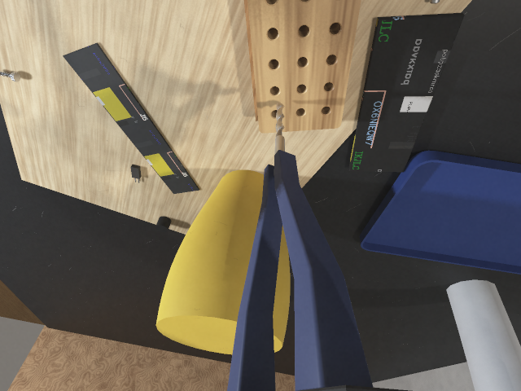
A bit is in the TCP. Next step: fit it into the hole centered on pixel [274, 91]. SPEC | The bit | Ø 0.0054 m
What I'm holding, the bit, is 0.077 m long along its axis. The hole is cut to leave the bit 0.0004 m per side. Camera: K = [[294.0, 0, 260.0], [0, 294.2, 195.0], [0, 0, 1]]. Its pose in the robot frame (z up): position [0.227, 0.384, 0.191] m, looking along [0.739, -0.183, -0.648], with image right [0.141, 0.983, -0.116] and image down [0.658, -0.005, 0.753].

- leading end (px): (280, 104)
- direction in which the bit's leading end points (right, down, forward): [0.06, -0.68, 0.73]
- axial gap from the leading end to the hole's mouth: 4 mm
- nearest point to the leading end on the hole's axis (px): (275, 94)
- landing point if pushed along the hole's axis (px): (280, 101)
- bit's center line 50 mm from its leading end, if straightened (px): (285, 153)
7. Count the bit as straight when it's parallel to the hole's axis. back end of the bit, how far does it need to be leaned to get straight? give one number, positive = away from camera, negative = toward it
+6°
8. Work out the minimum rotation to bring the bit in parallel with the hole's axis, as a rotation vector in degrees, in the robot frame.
[-3, 6, -1]
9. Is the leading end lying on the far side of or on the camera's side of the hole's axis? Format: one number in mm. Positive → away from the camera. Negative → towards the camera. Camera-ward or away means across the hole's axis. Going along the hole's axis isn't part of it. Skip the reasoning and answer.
8
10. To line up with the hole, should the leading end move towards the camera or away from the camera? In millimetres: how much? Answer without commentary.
towards, 8 mm
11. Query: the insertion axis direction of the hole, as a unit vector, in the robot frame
[-0.01, -0.13, -0.99]
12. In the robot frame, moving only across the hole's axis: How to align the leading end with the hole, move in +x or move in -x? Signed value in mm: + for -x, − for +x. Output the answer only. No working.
8
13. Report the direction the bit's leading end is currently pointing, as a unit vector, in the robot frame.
[0.09, -0.07, -0.99]
